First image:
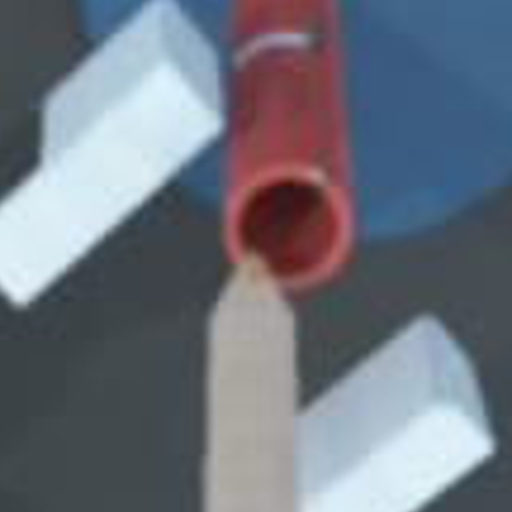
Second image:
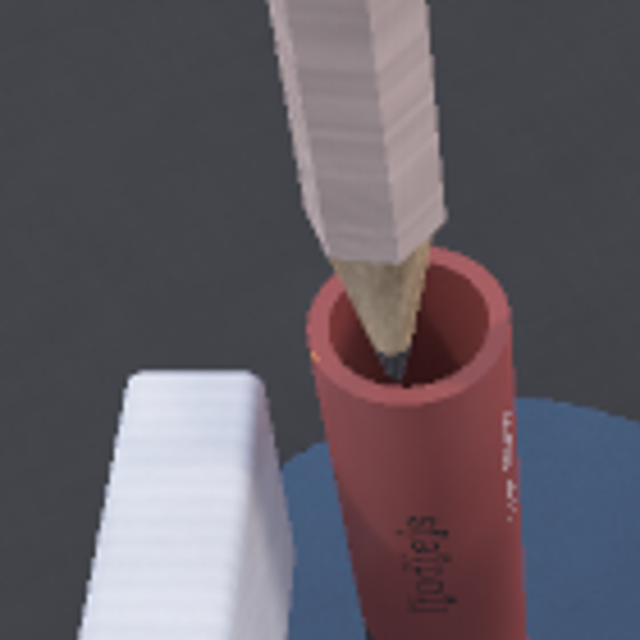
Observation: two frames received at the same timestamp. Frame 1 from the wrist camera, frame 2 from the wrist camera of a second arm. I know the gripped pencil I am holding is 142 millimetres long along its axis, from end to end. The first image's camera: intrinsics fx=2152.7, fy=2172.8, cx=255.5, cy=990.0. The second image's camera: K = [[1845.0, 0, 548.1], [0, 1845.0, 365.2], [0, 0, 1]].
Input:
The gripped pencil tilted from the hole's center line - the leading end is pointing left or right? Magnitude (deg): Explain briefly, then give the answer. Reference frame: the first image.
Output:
Leading end at (251, 251)
50 mm back along its center line: (252, 490)
If it were straight, that would be at (250, 491)
The difference has a component of 2.0 px right
At about 11.17 px/mm, that's 2.0 / 11.17 = 0.2 mm
Its tail end leans asin(0.2 / 50) = 0° that way
So: 0 degrees
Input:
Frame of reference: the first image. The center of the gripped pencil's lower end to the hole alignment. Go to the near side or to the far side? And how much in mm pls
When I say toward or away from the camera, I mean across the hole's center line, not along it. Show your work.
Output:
The first image: leading end at (251, 251), hole at (287, 228)
The second image: leading end at (396, 376), hole at (408, 322)
Let g be the gap along the axis, d the offset away from the first image's camera, and s the offset to the right in the first image
s ≈ -3.9 mm
In the first image it looks 2.2 mm out along the axis: 0.39 g + 0.92 d + 0.02 s = 2.2
In the second image it looks -3.3 mm out along the axis: 0.63 g - 0.57 d + 0.53 s = -3.3
Solving: g = 0.2 mm, d = 2.4 mm
So: 2.4 mm to the near side
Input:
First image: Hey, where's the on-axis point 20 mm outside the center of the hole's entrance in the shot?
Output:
(290, 313)
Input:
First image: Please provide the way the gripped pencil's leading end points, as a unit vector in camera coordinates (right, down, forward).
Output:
[0.00, -0.67, 0.74]
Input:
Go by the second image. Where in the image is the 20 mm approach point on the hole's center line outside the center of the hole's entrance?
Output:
(382, 107)
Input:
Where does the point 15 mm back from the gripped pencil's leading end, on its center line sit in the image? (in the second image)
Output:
(376, 221)
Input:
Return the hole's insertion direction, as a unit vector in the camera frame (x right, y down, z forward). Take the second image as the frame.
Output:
[0.02, 0.60, 0.80]
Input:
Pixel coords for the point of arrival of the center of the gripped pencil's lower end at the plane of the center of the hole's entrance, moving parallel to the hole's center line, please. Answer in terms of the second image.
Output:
(397, 377)
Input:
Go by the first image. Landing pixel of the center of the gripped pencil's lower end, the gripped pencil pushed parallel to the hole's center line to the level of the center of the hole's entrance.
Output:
(251, 251)
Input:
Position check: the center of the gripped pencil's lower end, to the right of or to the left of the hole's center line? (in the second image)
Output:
left
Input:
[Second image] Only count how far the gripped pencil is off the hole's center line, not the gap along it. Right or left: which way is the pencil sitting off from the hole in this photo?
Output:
left
